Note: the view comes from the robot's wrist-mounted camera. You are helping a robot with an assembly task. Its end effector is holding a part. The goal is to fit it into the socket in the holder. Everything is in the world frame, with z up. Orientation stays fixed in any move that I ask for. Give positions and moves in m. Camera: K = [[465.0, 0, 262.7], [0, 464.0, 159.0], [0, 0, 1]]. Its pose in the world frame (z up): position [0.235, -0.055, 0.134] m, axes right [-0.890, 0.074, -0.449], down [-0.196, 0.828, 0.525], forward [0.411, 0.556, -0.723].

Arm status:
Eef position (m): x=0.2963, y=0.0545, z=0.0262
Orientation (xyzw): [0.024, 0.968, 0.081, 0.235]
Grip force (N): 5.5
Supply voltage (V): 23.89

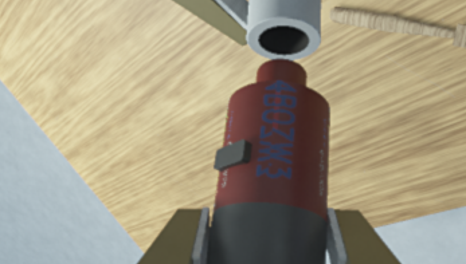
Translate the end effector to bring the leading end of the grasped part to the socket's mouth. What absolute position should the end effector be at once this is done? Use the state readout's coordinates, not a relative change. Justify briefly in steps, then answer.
Now at x=0.2963, y=0.0545, z=0.0262
Move by x=0.0028, y=-0.0102, z=-0.0090
x: 0.2963 + 0.0028 = 0.2991
y: 0.0545 - 0.0102 = 0.0443
z: 0.0262 - 0.0090 = 0.0172
Final answer: x=0.2991, y=0.0443, z=0.0172

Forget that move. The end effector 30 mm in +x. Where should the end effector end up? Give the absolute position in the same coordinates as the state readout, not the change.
x=0.3263, y=0.0545, z=0.0262
